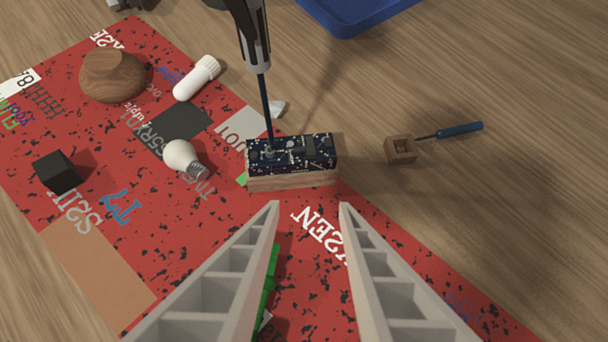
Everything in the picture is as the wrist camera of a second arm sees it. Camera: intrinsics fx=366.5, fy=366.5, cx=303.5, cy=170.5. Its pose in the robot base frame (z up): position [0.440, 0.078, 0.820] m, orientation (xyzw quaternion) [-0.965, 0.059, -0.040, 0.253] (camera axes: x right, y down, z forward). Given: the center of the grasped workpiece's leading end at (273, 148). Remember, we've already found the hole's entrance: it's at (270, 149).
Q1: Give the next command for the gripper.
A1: Swing the grasped workpiece's rear end 4° right and 3° toward the camera, pivoting on its tip. Twist it 23° counterclockwise, as seen from its rear end. Move the grasped workpiece 2.4 mm left. Then push it straight in.

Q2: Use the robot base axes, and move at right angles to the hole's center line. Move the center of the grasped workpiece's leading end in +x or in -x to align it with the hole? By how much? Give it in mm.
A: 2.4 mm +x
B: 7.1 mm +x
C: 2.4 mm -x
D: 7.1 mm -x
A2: C

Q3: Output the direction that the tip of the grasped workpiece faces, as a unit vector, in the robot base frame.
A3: [0.07, -0.06, -1.00]

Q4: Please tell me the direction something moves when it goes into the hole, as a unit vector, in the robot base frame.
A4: [0.00, 0.00, -1.00]

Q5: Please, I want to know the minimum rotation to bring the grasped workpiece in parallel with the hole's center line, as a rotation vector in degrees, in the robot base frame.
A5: [3, 4, 0]
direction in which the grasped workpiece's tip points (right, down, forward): [0.03, 0.53, 0.85]
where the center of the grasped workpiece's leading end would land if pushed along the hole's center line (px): (273, 149)
